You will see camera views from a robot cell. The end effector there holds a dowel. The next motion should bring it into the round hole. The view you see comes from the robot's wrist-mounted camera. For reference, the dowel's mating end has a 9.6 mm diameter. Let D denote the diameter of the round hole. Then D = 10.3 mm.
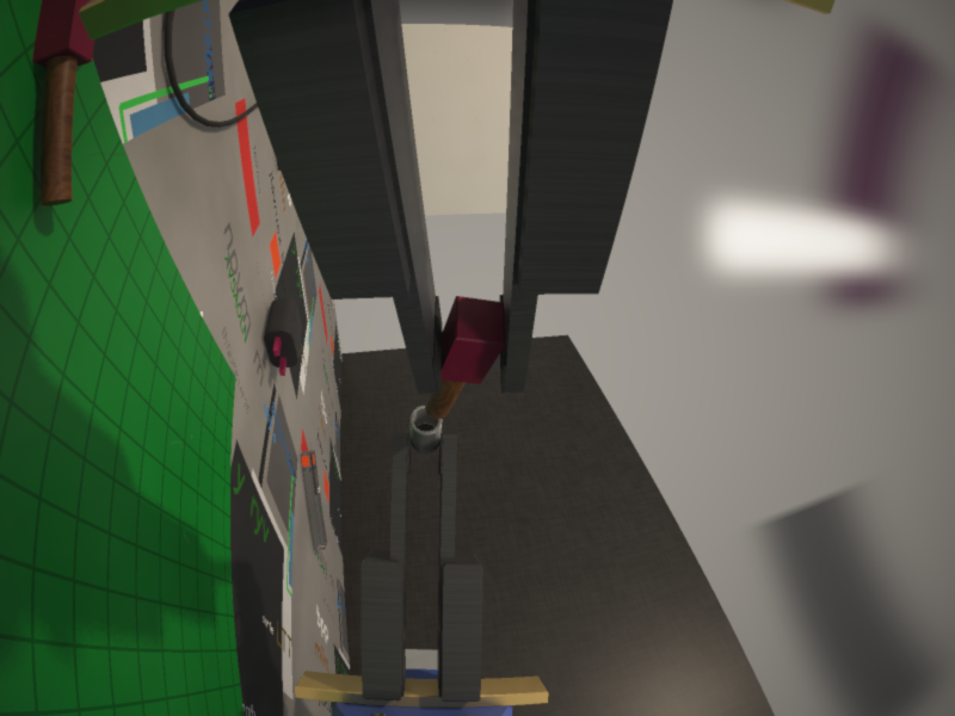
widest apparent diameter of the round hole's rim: 25 px
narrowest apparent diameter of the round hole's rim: 23 px
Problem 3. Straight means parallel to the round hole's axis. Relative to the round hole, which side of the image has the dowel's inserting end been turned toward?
Left
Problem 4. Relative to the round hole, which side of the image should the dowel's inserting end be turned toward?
Right
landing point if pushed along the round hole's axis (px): (436, 414)
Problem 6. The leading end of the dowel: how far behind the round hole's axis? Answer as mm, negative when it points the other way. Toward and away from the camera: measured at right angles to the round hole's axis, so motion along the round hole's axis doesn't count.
2.5
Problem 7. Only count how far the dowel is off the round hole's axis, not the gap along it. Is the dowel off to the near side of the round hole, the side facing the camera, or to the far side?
far
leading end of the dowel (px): (437, 407)
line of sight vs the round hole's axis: 23°
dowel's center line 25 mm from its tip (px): (449, 383)
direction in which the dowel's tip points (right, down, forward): [-0.24, 0.43, 0.87]
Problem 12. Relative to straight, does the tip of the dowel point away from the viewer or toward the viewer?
away
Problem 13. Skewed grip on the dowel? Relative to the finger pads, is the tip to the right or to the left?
left
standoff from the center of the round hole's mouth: 6.9 mm
